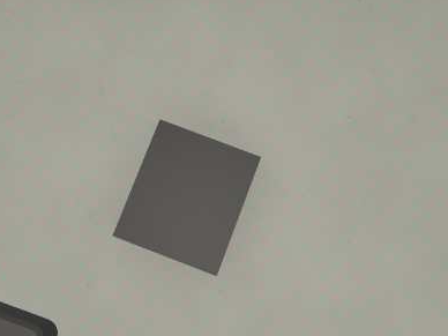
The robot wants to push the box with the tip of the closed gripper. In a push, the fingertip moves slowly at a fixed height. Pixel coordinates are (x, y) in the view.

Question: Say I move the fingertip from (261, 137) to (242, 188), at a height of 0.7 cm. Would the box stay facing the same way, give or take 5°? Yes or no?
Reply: No

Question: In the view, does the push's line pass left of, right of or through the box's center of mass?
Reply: Right of it

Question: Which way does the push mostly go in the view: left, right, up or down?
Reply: down
